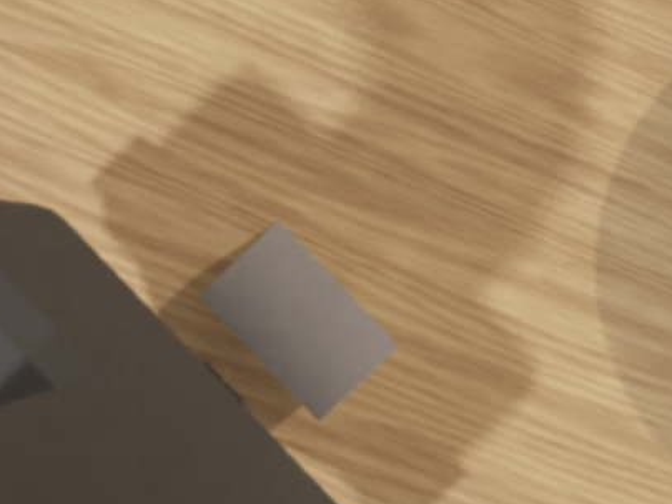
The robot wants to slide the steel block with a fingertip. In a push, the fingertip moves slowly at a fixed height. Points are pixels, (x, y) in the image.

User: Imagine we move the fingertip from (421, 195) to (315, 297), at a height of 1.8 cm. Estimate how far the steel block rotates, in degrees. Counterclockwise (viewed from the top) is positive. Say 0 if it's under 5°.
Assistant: 0
